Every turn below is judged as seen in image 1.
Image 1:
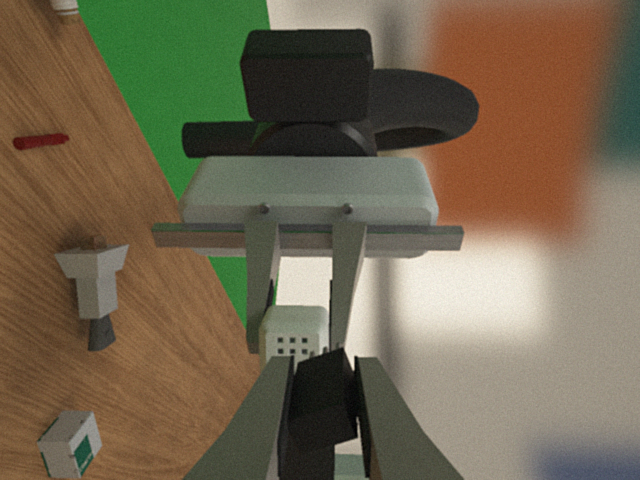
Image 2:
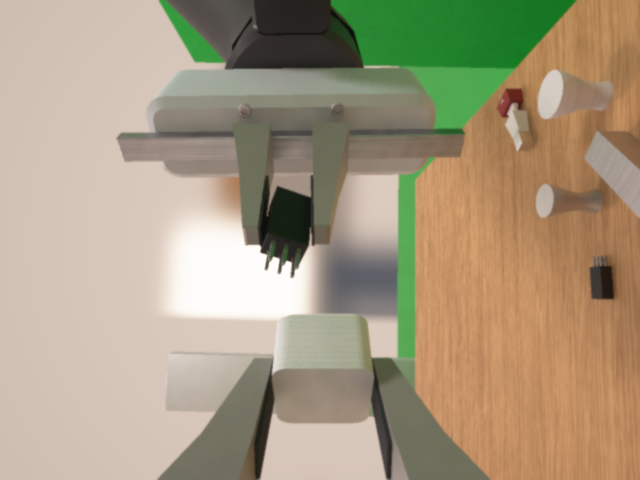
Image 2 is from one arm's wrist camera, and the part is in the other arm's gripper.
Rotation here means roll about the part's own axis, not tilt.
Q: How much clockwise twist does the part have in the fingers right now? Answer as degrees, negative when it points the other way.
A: -22
